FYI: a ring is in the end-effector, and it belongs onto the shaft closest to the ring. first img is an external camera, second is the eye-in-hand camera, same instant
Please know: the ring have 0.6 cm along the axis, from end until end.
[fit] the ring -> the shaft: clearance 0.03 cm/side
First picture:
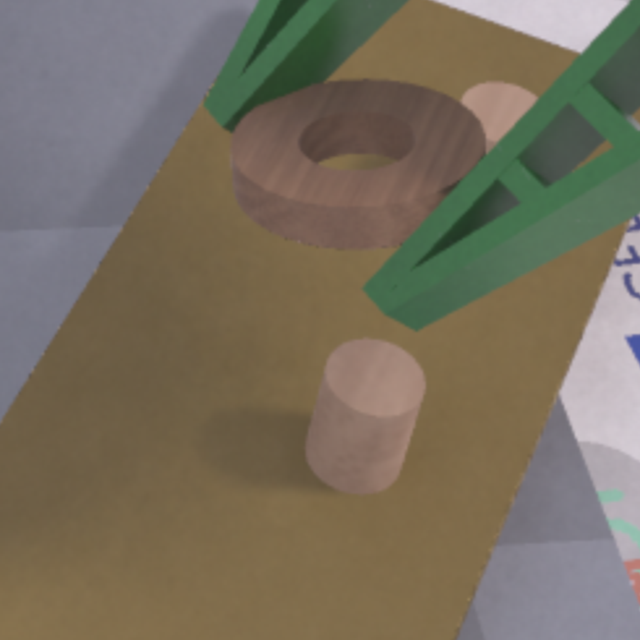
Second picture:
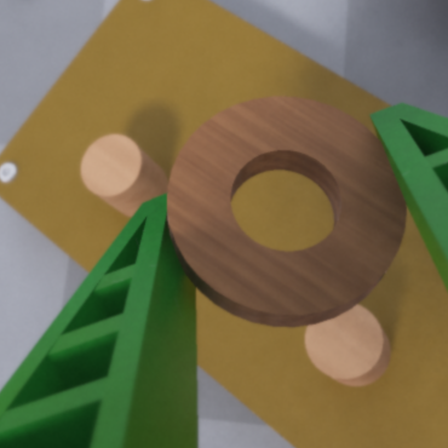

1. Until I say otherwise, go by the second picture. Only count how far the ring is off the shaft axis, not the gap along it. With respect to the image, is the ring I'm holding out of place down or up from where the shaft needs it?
up
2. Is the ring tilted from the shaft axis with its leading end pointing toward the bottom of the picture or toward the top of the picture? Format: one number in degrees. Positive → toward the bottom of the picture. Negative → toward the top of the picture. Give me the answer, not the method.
6
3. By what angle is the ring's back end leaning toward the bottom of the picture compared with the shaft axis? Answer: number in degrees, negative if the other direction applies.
-6
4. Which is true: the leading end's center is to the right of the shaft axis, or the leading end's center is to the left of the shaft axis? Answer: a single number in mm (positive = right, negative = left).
-2
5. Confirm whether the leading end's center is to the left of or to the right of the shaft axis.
Left
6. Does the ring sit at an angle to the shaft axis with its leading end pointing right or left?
Left
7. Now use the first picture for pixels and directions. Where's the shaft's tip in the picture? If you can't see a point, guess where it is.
(375, 377)
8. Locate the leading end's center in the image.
(358, 183)
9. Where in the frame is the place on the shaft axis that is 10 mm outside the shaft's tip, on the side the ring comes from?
(390, 324)
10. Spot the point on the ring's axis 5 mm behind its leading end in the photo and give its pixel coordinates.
(357, 145)
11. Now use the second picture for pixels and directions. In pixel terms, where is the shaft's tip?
(343, 339)
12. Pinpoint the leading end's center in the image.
(281, 217)
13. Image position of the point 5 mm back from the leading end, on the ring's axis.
(285, 201)
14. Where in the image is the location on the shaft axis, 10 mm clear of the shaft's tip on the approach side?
(334, 331)
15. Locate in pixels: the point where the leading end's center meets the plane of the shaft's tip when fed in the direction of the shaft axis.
(327, 278)
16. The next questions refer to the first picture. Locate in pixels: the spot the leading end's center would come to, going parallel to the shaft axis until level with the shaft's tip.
(302, 400)
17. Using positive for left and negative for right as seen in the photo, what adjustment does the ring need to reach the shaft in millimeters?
-8 mm
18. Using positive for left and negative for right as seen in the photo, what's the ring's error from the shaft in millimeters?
+8 mm
